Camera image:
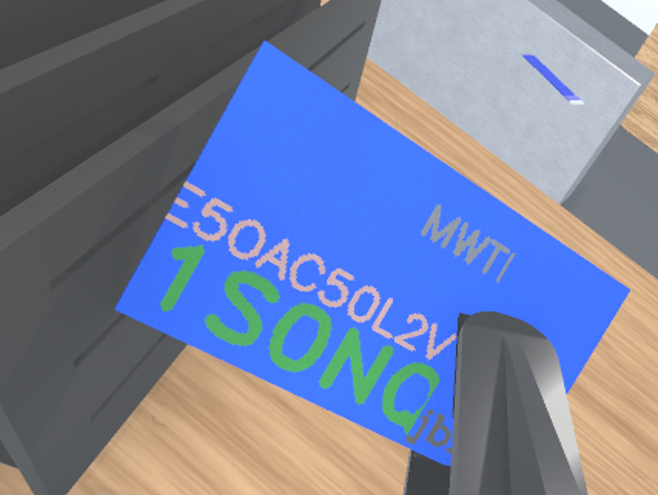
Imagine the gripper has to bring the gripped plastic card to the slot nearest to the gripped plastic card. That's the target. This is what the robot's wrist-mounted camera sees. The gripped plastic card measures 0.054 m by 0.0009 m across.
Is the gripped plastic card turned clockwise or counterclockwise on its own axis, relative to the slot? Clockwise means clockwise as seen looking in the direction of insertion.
Counterclockwise

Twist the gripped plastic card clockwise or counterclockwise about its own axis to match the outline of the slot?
Clockwise

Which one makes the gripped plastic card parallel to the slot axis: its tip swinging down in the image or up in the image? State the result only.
Down

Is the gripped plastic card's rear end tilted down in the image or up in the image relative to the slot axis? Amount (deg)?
Down, 5°

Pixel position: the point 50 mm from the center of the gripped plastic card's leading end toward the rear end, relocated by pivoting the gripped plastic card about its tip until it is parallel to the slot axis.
(445, 297)

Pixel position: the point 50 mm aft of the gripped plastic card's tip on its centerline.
(431, 315)

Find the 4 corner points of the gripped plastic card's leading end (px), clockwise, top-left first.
(259, 46), (260, 48), (119, 301), (117, 302)

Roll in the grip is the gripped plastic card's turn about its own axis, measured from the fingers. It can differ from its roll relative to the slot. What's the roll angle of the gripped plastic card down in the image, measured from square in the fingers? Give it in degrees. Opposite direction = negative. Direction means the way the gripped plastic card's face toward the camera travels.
-28

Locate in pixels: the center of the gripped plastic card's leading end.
(188, 176)

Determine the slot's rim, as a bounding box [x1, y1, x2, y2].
[51, 119, 246, 289]

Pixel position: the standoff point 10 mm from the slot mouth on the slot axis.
(224, 213)

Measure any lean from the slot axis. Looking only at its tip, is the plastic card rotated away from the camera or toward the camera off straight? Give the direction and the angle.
Toward the camera, 7°

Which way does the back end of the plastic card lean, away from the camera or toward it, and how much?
Away from the camera, 7 degrees.

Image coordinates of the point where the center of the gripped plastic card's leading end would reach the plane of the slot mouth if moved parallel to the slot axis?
(173, 169)

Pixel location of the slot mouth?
(169, 187)

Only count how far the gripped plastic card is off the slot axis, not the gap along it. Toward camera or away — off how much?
1.6 mm toward the camera.

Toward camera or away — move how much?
1.6 mm away from the camera.

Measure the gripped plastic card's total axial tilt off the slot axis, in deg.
9°
